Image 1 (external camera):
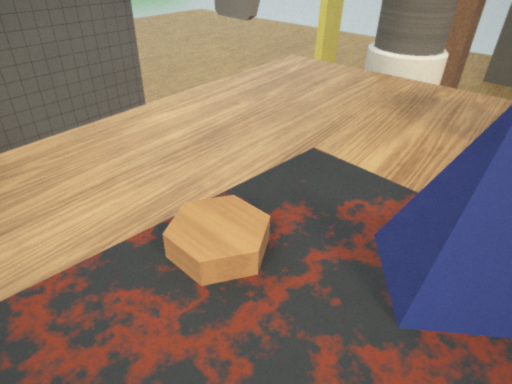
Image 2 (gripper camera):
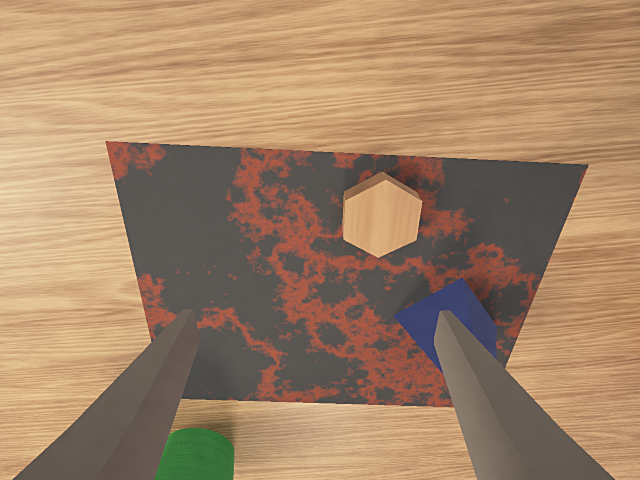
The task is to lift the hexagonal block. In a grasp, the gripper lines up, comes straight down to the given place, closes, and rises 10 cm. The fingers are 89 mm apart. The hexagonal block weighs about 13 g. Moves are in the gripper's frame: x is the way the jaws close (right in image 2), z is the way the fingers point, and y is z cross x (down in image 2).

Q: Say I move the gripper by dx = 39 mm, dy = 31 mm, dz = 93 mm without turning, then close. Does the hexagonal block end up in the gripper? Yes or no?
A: No

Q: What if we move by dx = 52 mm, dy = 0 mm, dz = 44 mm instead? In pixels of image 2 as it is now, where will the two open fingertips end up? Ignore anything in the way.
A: [334, 261] and [520, 262]

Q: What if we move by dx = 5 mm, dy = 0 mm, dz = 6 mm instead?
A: [215, 313] and [446, 314]

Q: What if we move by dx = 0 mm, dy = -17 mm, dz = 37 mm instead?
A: [215, 235] and [419, 236]

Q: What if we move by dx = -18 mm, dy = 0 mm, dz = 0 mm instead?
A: [148, 324] and [388, 325]

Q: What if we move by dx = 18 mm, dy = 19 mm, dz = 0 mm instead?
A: [249, 361] and [473, 362]

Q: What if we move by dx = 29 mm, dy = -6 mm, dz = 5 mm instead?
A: [276, 304] and [513, 305]
